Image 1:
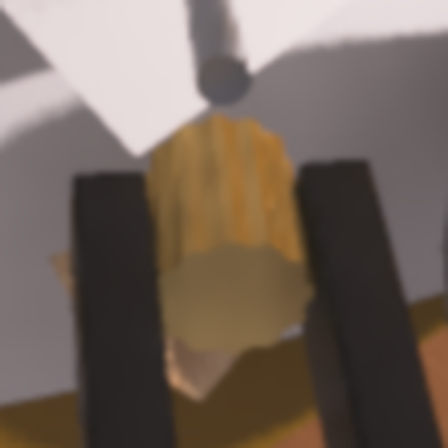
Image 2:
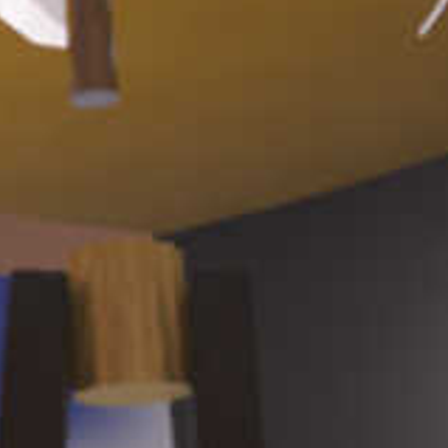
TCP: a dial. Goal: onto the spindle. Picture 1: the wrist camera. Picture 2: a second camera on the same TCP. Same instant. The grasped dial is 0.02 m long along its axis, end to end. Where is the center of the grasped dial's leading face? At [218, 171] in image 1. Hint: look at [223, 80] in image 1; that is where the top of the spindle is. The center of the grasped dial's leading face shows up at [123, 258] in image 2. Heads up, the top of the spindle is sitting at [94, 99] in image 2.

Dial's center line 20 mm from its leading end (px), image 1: [232, 297]
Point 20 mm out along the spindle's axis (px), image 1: [236, 151]
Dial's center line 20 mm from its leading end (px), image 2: [133, 392]
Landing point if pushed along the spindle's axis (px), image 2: [110, 97]
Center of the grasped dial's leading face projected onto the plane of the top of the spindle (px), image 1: [204, 81]
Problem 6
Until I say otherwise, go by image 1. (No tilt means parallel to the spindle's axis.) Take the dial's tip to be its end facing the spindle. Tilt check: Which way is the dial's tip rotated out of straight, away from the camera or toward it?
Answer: The tip is rotated 11° toward the camera.
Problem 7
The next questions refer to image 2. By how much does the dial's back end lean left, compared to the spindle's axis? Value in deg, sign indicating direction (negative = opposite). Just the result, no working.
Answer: +1
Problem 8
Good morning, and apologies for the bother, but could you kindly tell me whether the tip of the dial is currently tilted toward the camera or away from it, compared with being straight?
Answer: Away
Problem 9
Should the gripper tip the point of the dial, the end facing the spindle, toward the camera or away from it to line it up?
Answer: Toward the camera
